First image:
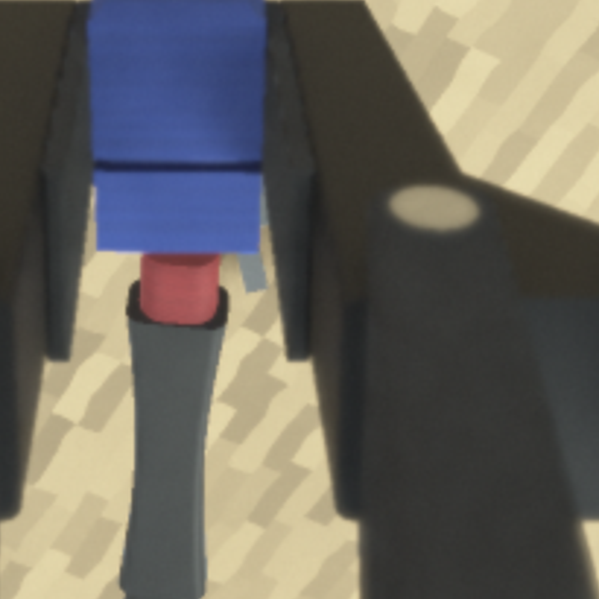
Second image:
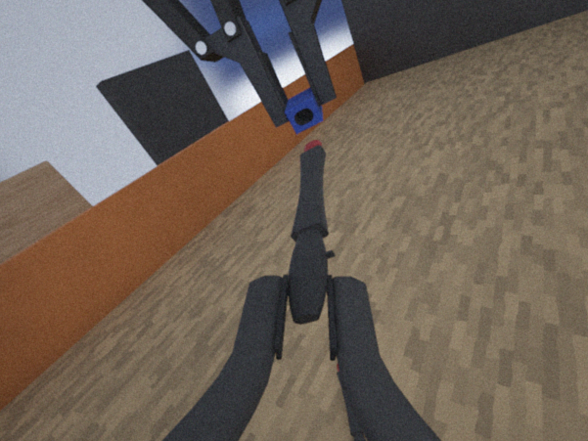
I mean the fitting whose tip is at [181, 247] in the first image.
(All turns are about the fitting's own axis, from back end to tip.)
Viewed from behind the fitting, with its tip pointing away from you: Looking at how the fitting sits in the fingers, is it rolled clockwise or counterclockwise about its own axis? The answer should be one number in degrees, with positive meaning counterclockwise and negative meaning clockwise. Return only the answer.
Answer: 30
